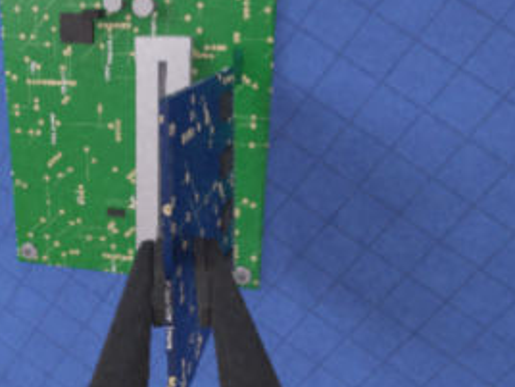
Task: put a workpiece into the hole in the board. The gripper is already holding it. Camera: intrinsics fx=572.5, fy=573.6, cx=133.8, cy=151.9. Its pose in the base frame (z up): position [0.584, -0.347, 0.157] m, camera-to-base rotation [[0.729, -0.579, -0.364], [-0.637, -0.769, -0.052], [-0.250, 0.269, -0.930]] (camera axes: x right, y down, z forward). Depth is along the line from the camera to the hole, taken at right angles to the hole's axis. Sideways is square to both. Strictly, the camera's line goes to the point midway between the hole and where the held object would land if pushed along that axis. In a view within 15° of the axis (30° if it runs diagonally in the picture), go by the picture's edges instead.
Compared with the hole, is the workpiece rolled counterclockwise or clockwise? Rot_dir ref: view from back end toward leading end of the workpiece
Counterclockwise
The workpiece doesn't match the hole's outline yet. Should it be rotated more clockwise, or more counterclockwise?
It should be rotated more clockwise.
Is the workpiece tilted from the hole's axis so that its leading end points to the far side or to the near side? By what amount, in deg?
1 degree to the far side
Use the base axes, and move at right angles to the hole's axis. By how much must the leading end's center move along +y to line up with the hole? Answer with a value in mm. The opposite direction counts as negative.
13.9
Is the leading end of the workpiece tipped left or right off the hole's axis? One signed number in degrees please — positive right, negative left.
5
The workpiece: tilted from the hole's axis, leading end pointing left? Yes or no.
No
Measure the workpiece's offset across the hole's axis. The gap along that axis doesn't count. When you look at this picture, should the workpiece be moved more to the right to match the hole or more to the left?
left
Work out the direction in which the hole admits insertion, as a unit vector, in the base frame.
[0.00, 0.00, -1.00]
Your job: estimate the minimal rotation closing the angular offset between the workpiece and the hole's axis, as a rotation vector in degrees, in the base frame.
[5, 1, 0]
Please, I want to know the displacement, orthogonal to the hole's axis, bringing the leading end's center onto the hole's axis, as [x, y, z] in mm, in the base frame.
[-15.5, 13.9, 0.0]
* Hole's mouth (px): (161, 161)
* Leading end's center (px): (232, 171)
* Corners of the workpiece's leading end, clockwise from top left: (228, 70), (234, 70), (235, 265), (229, 265)
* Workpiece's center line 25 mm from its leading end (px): (215, 196)
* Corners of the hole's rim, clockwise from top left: (158, 60), (166, 61), (164, 252), (156, 251)
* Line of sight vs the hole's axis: 20 degrees
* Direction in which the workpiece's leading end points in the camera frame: [0.32, -0.21, 0.93]
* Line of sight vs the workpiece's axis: 17 degrees
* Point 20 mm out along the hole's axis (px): (145, 182)
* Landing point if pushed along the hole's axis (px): (233, 167)
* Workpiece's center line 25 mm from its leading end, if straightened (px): (222, 203)
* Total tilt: 5 degrees
